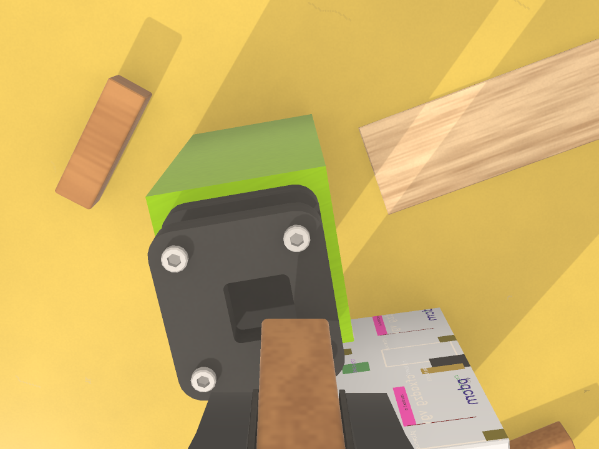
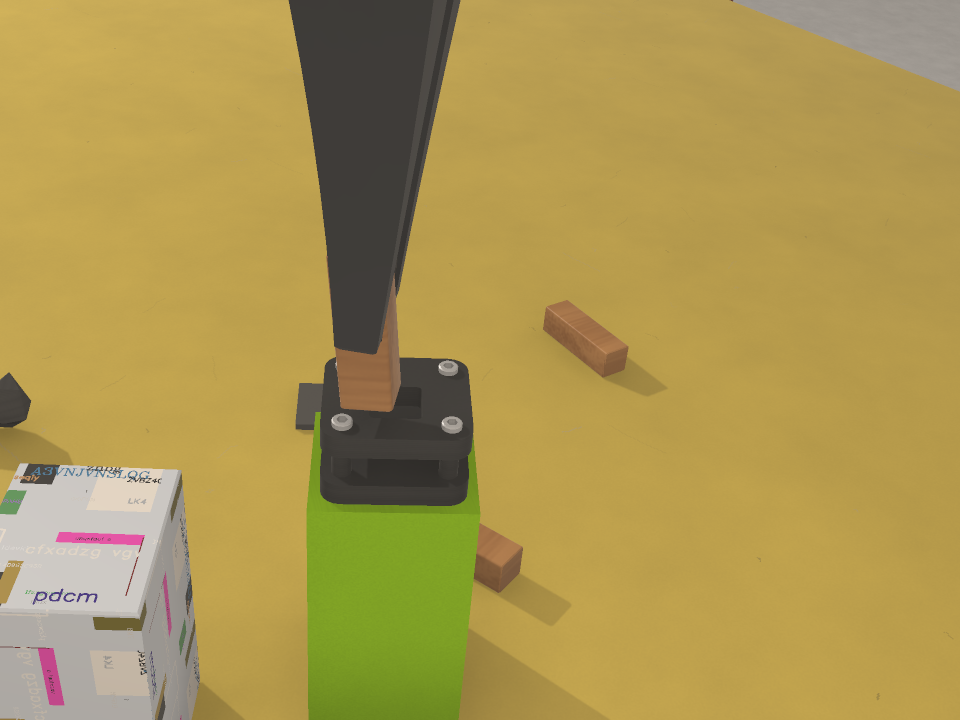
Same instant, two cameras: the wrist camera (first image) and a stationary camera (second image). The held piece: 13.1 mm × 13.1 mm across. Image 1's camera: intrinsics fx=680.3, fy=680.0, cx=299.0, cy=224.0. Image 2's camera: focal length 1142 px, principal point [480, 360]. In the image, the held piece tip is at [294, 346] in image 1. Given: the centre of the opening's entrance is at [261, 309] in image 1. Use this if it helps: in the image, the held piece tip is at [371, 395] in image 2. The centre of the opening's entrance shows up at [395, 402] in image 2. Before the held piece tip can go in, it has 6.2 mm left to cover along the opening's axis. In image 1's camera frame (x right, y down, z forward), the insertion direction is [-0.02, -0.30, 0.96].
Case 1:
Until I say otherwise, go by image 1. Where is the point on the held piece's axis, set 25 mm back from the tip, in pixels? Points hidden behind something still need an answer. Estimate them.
[298, 428]

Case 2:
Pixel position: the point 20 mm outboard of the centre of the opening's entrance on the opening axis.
[257, 356]

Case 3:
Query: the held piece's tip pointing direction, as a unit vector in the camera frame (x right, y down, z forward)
[-0.03, -0.38, 0.93]

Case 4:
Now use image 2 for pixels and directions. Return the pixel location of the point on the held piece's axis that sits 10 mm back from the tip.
[368, 362]

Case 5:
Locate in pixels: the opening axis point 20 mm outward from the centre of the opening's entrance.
[398, 337]

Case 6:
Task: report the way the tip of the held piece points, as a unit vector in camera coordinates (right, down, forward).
[0.01, 0.82, 0.57]

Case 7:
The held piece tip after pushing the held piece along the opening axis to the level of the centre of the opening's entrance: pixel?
[370, 415]

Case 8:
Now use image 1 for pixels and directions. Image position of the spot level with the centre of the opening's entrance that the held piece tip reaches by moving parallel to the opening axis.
[294, 332]

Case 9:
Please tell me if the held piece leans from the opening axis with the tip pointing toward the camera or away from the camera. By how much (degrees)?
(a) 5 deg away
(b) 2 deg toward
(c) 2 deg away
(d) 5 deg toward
d

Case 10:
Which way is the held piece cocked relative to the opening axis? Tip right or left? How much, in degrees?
left, 1 deg

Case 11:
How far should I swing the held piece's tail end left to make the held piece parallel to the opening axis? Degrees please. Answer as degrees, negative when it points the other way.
1

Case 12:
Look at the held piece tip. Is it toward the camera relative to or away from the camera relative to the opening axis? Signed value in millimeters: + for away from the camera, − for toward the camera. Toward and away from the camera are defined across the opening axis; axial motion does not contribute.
5.1

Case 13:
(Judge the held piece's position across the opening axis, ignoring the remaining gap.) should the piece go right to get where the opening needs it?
no

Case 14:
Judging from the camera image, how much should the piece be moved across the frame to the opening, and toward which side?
6.9 mm toward the left

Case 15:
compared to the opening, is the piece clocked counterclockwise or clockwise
clockwise

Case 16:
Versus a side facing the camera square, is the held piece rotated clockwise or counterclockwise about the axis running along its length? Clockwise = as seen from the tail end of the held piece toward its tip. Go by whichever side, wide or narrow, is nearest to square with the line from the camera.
clockwise
